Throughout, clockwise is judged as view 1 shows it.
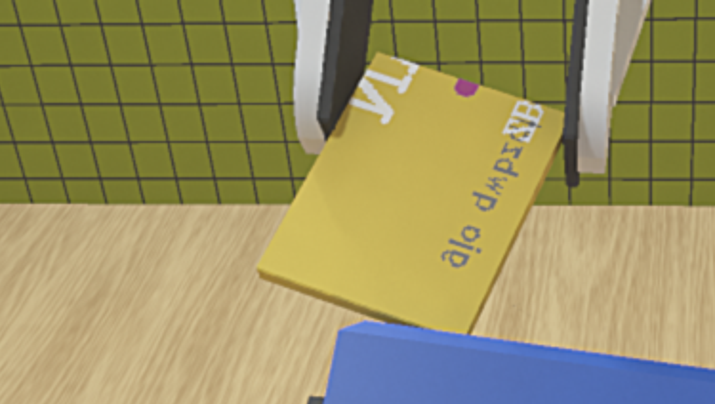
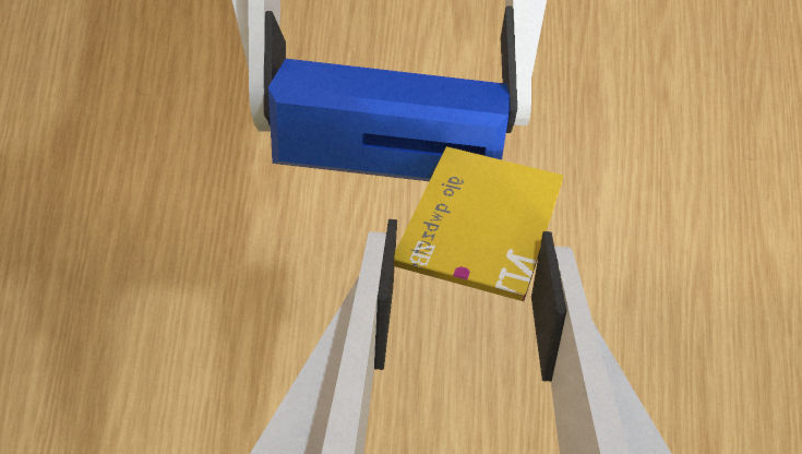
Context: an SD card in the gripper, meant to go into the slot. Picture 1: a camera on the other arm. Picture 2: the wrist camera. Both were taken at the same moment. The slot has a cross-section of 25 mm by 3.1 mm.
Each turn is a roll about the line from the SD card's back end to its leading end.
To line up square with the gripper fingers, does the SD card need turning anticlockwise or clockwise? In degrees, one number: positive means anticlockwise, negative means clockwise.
2
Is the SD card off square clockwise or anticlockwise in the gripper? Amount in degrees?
clockwise, 2°
